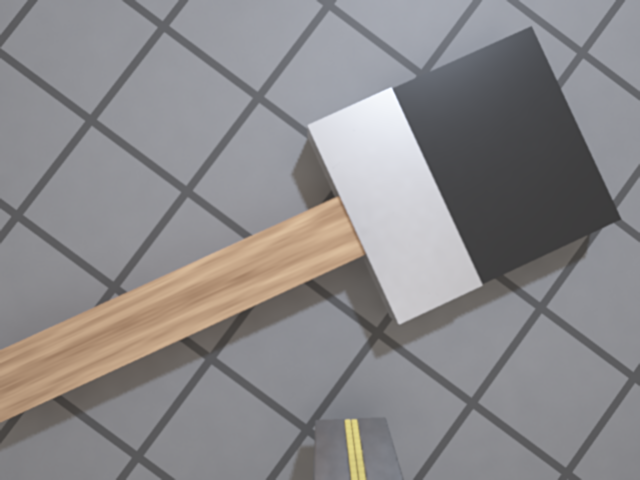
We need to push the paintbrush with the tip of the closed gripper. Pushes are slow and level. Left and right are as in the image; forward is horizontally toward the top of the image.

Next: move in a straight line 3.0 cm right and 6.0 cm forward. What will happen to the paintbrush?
It slides, and turns counterclockwise by about 15° (seen from above).
